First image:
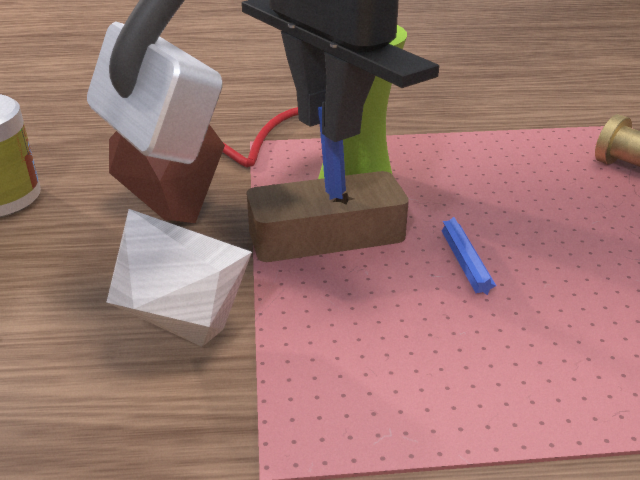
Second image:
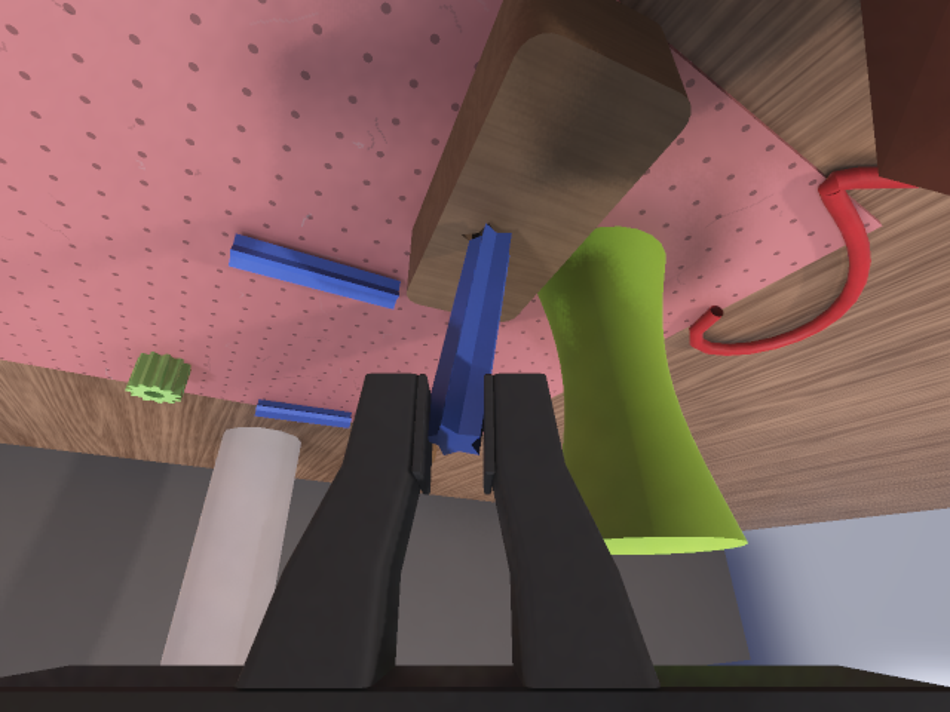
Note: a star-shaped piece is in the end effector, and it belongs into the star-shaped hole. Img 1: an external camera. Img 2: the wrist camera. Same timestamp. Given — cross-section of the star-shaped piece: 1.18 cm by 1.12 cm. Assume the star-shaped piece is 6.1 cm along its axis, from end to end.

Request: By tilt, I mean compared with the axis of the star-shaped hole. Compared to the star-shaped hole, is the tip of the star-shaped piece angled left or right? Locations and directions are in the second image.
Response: Right.
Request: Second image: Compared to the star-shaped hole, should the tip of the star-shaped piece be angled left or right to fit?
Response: Left.
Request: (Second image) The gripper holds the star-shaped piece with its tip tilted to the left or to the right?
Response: The tip is tilted to the right.
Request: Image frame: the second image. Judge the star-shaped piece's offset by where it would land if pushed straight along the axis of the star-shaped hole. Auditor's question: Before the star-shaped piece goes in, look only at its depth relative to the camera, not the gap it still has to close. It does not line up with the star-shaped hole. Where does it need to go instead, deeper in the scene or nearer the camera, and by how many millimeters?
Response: Deeper in the scene, 4 mm
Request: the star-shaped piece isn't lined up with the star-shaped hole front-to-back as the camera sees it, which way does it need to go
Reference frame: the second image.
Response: back, away from the camera
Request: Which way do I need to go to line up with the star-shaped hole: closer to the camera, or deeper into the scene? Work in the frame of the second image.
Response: Deeper into the scene.
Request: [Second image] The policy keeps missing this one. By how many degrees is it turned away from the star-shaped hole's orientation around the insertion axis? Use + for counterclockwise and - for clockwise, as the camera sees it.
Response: 22°
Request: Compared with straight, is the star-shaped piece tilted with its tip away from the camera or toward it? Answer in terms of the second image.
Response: It's tilted with its tip away from the camera.
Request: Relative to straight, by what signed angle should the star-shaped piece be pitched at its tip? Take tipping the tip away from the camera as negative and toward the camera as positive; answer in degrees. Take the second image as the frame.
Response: +12°
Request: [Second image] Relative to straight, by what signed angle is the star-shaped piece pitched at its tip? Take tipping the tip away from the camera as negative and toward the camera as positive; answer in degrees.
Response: -12°
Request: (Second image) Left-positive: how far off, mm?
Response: -2 mm
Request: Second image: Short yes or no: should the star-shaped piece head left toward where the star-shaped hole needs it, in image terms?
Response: Yes
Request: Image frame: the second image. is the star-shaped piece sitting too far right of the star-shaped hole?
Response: yes
